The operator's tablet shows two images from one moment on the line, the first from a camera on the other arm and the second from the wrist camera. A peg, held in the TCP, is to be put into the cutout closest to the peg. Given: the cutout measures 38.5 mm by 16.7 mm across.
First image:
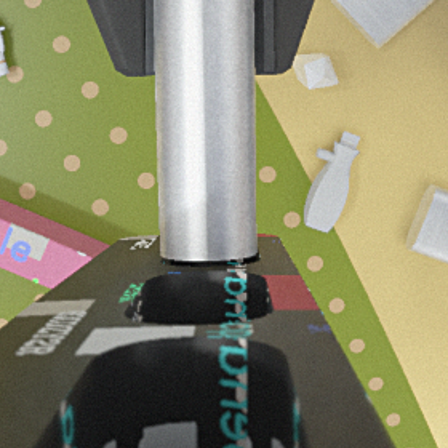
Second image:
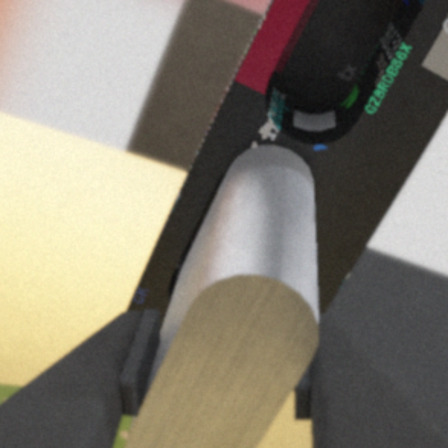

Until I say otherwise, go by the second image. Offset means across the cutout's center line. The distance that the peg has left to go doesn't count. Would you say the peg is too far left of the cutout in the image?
No
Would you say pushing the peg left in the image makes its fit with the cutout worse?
No
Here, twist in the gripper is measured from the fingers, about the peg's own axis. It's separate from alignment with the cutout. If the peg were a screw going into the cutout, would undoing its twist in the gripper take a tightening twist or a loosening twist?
It would take a loosening twist of 25 degrees.
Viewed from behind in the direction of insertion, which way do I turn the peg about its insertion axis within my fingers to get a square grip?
Anticlockwise
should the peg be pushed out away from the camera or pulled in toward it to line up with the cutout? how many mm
pushed out away from the camera, 3 mm
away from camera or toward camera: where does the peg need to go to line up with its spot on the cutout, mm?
away from camera, 3 mm
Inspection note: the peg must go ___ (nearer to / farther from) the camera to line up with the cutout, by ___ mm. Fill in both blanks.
Farther from, 3 mm
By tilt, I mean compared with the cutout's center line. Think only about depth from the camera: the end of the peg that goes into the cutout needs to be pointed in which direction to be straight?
Toward the camera
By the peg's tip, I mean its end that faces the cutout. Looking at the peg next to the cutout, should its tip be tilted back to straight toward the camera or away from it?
Its tip should be tilted back toward the camera.
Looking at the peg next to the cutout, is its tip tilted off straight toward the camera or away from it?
Its tip is tilted off away from the camera.
